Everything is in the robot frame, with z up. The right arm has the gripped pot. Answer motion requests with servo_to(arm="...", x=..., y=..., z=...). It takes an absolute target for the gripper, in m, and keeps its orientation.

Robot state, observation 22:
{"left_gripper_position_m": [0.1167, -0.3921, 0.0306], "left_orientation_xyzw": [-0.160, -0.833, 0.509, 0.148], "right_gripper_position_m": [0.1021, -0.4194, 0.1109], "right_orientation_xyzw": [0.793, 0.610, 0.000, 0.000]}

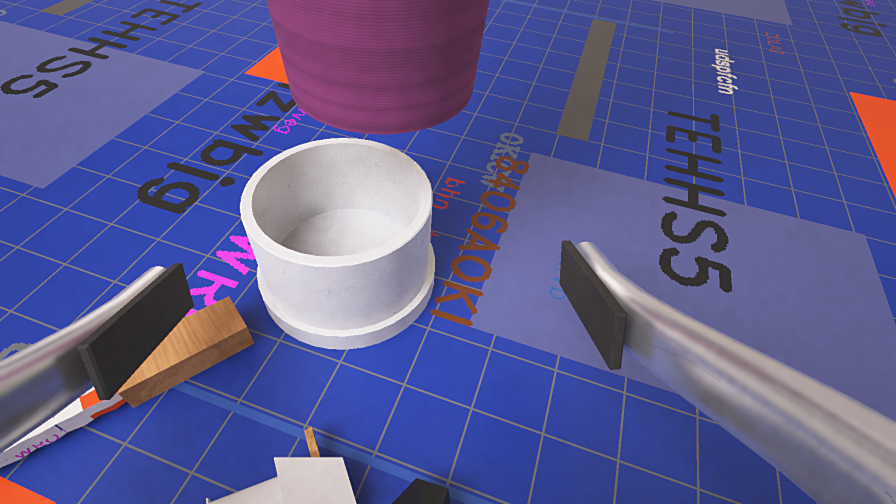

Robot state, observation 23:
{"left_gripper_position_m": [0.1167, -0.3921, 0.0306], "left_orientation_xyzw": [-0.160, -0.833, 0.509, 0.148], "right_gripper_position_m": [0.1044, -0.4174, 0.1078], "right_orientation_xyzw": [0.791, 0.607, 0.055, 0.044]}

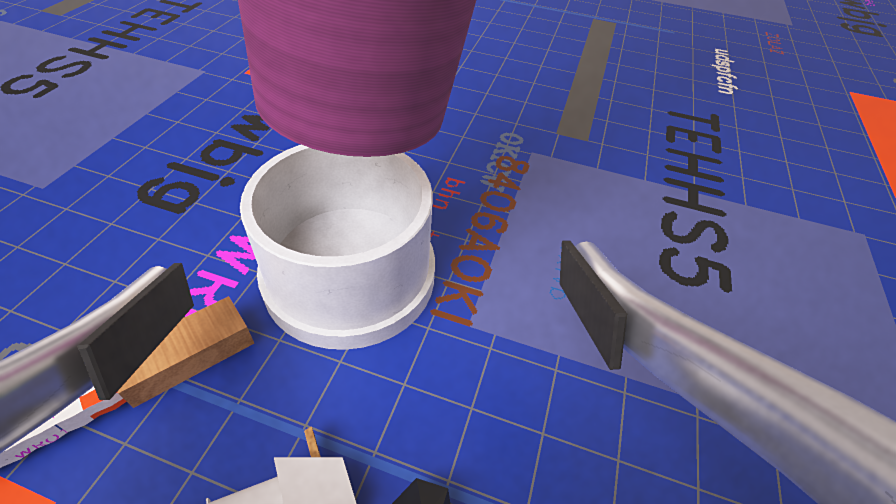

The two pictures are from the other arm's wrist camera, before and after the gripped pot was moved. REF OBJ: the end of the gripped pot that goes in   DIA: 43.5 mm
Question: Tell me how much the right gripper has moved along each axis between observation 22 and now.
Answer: [0.0023, 0.0020, -0.0031]
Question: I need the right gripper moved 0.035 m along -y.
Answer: servo_to(arm="right", x=0.1044, y=-0.4524, z=0.1078)
